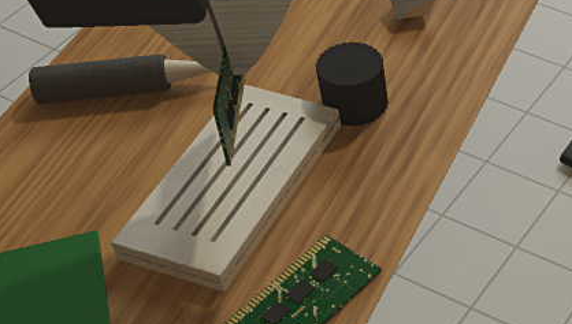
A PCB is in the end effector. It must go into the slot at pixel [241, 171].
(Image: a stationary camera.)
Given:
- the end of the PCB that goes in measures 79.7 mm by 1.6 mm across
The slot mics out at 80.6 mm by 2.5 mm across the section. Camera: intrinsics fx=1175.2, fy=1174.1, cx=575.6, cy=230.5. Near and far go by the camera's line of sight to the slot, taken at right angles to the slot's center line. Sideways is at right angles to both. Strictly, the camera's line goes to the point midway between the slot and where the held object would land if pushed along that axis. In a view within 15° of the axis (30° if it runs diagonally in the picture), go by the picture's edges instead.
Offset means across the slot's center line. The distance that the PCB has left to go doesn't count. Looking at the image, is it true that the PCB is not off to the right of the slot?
No

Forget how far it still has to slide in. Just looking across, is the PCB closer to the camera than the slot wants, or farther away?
farther away

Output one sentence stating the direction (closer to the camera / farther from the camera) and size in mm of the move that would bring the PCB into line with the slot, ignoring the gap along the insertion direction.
Move it 8 mm closer to the camera.

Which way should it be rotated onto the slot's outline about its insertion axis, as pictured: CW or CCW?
CW
